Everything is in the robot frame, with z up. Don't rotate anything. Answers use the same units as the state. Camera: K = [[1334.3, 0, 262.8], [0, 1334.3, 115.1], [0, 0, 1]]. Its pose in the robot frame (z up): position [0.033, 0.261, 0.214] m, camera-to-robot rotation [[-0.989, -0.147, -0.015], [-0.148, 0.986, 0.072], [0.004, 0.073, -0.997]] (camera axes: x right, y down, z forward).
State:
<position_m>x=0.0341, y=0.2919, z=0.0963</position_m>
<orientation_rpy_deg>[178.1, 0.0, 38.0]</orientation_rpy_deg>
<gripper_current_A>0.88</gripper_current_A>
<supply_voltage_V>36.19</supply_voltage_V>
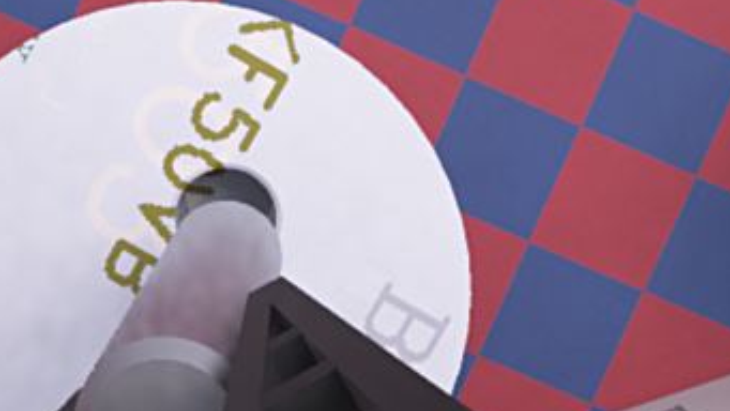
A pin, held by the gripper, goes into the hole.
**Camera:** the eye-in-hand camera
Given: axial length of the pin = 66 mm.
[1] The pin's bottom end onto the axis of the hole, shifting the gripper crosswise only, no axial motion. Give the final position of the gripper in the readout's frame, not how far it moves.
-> x=0.0349, y=0.2908, z=0.0963
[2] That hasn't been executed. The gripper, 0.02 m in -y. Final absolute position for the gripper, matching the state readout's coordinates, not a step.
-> x=0.0341, y=0.2719, z=0.0963
